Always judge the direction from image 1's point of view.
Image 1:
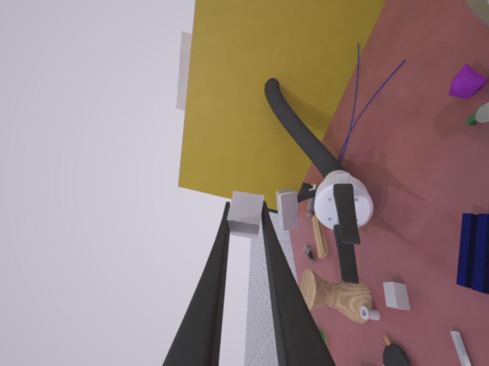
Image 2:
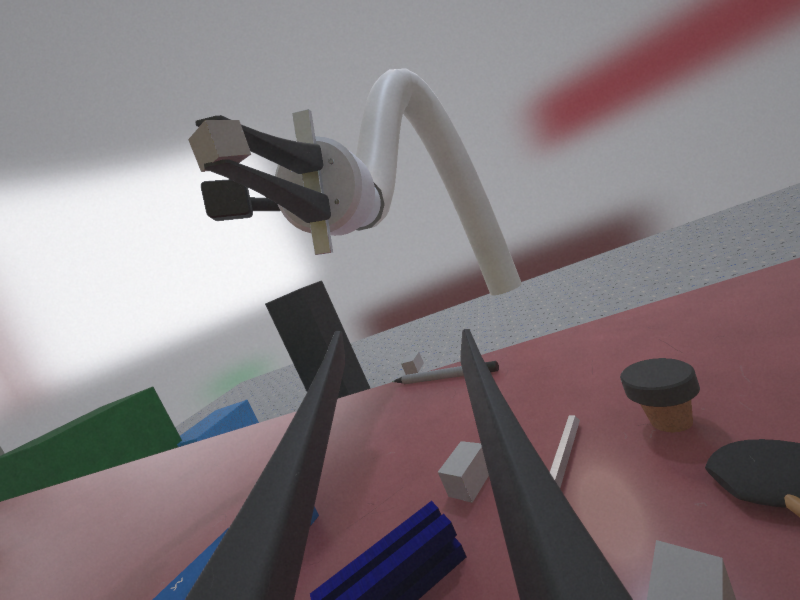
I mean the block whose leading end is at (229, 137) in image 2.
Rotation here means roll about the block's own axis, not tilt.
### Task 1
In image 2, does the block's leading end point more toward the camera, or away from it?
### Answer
Toward
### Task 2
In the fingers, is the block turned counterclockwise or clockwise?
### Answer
Clockwise
